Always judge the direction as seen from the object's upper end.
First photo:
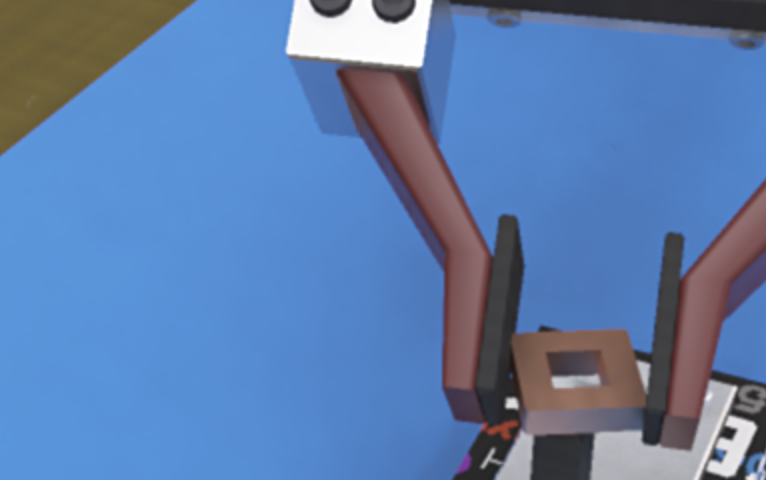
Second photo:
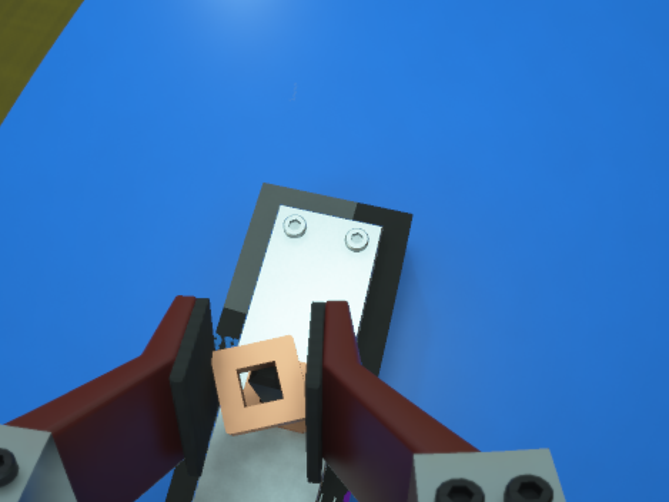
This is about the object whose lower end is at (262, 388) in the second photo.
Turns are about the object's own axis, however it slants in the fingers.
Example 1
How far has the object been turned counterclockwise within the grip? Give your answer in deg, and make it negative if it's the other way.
15
